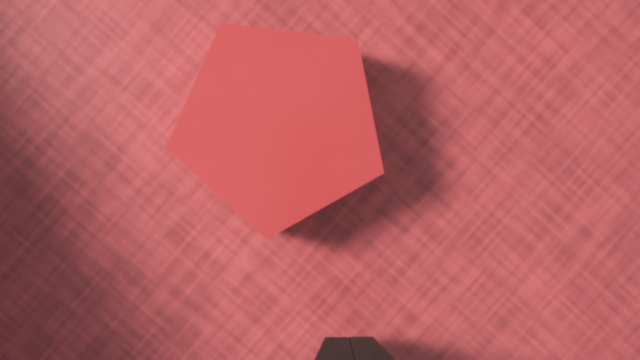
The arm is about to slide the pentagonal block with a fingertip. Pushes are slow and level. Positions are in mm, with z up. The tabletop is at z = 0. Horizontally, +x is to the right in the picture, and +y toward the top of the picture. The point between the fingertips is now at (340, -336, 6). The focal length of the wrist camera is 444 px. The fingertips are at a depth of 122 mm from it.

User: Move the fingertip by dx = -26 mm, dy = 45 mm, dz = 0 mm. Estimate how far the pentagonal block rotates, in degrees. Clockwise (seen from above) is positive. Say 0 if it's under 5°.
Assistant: 24

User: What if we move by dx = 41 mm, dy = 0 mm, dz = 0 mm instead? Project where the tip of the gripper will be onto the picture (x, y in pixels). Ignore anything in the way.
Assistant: (495, 342)
